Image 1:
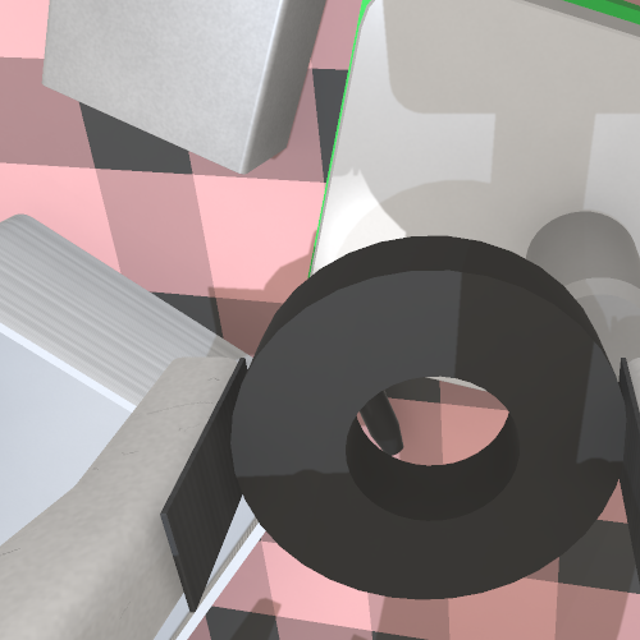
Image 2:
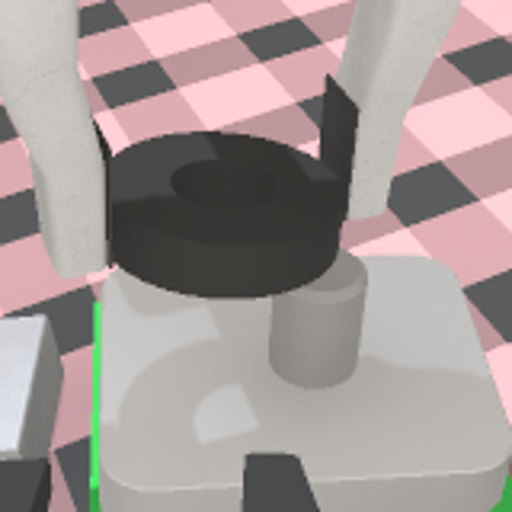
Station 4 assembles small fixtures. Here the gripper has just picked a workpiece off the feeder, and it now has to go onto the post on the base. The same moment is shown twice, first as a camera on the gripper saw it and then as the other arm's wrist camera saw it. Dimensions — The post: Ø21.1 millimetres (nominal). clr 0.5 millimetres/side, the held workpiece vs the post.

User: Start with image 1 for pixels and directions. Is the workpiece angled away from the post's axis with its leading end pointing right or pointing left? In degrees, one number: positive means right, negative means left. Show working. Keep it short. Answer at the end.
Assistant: Leading end at (433, 401)
10 mm back along its center line: (433, 442)
If it were straight, that would be at (427, 448)
The difference has a component of 6.7 px right
At about 7.69 px/mm, that's 6.7 / 7.69 = 0.9 mm
Its tail end leans asin(0.9 / 10) = 5° that way, so its leading end points left
Answer: -5

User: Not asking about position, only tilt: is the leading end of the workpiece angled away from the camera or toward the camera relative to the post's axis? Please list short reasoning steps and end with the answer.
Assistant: If it were straight, the workpiece would be seen about 38° from end-on
It's seen about 32° from end-on
Its tail end leans 38 - 32 = 6° toward the camera, so its leading end points away from the camera
Answer: away
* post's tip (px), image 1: (597, 341)
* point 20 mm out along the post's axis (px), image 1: (614, 423)
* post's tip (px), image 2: (322, 266)
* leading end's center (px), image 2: (220, 235)
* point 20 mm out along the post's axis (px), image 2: (329, 193)
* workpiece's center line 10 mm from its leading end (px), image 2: (223, 192)
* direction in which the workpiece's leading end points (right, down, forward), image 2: [-0.13, 0.90, 0.42]
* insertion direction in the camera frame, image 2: [-0.10, 0.84, 0.54]
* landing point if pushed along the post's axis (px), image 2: (217, 290)
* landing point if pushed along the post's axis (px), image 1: (440, 343)
